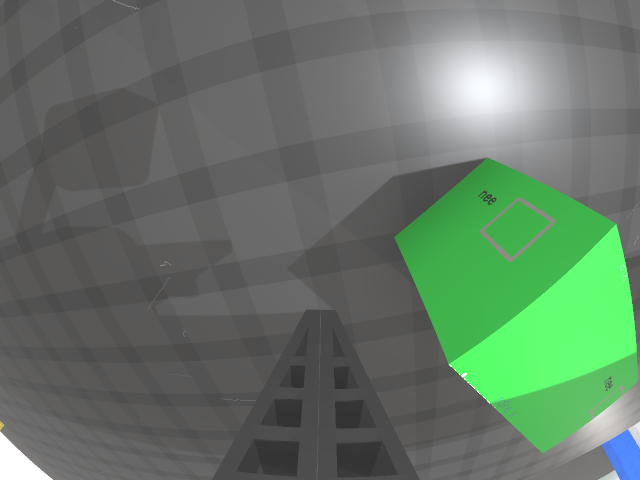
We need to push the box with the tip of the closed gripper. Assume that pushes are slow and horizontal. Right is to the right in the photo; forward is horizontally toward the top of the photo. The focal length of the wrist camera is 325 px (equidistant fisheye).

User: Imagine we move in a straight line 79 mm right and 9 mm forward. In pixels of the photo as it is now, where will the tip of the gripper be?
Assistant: (574, 281)

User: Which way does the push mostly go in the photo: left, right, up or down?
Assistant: right

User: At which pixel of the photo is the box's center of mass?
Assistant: (530, 314)

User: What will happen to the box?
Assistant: It slides, and turns clockwise by about 20° (seen from above).

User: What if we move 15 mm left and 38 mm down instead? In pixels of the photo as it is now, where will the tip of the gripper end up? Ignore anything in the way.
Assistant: (282, 252)

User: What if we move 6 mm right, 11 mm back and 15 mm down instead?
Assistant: (339, 315)

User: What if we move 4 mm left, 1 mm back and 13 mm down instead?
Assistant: (306, 294)

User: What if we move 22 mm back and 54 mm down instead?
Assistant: (322, 280)

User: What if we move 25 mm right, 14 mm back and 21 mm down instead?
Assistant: (392, 311)

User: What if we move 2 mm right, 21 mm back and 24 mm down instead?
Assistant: (326, 323)
